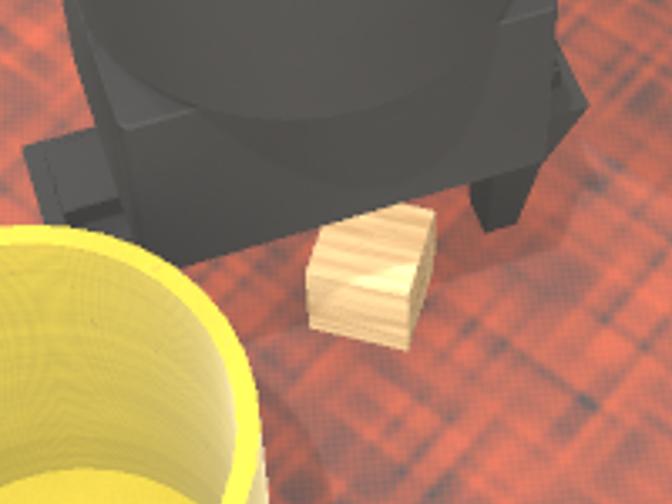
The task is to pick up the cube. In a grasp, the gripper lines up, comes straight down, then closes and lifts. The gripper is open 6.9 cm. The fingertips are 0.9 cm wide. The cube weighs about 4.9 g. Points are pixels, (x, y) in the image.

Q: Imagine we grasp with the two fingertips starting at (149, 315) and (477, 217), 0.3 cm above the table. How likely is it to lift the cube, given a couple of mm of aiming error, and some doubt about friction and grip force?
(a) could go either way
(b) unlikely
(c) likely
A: a
